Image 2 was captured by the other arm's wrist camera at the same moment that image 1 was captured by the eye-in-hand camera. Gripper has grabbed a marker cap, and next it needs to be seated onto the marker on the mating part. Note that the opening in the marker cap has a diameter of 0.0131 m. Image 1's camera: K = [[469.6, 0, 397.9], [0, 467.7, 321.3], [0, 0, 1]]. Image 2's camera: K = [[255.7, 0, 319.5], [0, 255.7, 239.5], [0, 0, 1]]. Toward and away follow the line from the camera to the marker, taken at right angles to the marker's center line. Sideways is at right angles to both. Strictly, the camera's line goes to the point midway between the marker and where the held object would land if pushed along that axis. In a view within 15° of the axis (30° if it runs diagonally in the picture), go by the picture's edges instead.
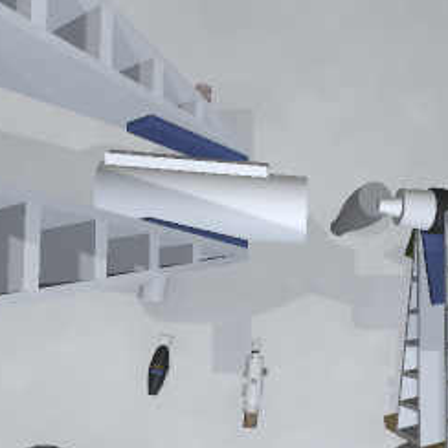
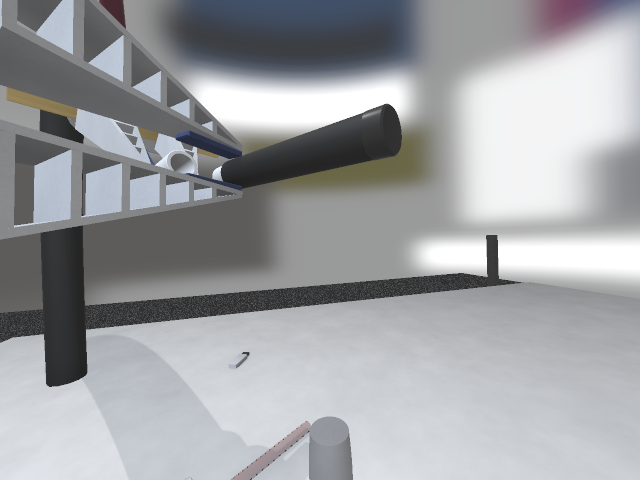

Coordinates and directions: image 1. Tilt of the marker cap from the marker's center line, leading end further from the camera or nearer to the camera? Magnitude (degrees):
7° nearer
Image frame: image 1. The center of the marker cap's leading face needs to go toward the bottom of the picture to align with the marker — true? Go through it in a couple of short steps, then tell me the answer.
Leading end at [306, 211], marker at [378, 204]
Gap along the axis ≈ 23.3 mm
Pushed straight on, it lands at [390, 219]
Its miss has a component of 13.3 px toward the bottom of the picture
Scale that way ≈ 3.55 px/mm
Offset = 13.3 / 3.55 = 3.7 mm
Final answer: no
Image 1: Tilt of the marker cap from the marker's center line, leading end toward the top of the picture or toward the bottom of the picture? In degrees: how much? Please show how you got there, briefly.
Leading end at [306, 211]
30 mm back along its center line: [181, 202]
If it were straight, that would be at [178, 198]
The difference has a component of 4.7 px toward the bottom of the picture
At about 4.25 px/mm, that's 4.7 / 4.25 = 1.1 mm
Its rear end leans asin(1.1 / 30) = 2° that way, so its leading end points toward the top of the picture
Final answer: 2° up
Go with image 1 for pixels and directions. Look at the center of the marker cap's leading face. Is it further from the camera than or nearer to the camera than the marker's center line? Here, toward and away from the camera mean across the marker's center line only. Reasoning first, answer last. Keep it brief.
Image 1: leading end at [306, 211], marker at [378, 204]
Image 2: leading end at [182, 165], marker at [215, 180]
Let g be the gap along the axis, d the offset away from image 1's camera, and s the offset downward in image 1
s ≈ 3.8 mm
In image 1 it looks 18.4 mm out along the axis: 0.95 g + 0.3 d = 18.4
In image 2 it looks -12.8 mm across the axis (down is positive): 0.99 d - 0.16 s = -12.8
Solving: g = 23.3 mm, d = -12.3 mm
Final answer: nearer
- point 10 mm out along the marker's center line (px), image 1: [345, 201]
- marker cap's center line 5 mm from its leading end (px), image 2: [179, 167]
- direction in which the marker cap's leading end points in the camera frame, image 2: [0.77, -0.14, -0.62]
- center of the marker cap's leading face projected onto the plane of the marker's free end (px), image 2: [203, 156]
